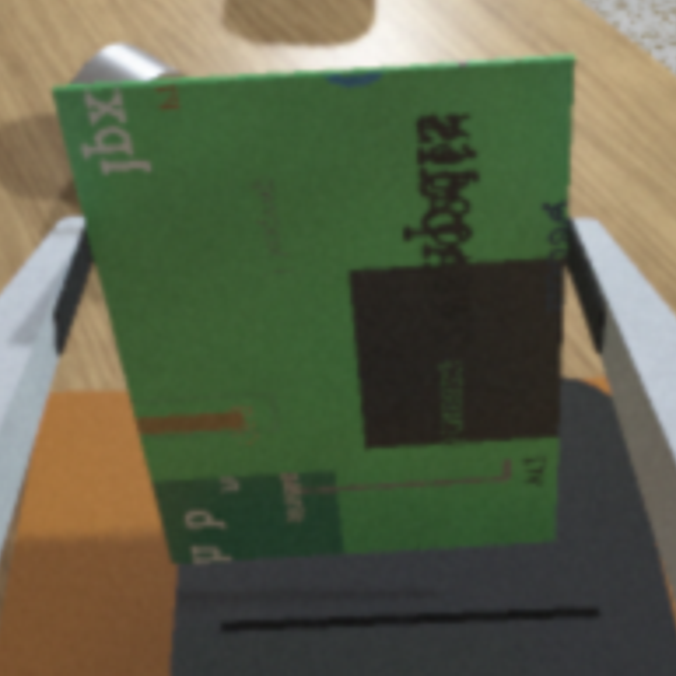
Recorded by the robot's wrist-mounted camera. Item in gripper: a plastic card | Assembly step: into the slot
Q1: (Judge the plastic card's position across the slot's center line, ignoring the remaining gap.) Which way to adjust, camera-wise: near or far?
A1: Near.

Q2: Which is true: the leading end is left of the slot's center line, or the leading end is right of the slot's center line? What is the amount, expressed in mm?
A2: left, 7.5 mm

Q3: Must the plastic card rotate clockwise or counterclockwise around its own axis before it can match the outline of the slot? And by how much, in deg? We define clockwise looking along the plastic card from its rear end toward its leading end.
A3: counterclockwise, 1°

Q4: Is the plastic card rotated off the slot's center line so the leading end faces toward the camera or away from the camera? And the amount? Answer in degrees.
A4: away, 1°
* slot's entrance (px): (411, 619)
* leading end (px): (363, 550)
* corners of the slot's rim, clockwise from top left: (225, 621), (593, 607), (595, 617), (225, 631)
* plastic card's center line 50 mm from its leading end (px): (337, 309)
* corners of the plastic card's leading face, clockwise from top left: (182, 558), (543, 536), (544, 542), (181, 564)
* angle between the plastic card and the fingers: 74°
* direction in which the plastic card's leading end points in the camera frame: [0.05, 0.82, 0.57]
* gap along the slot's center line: 10.5 mm
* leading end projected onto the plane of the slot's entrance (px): (361, 592)
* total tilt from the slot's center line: 5°
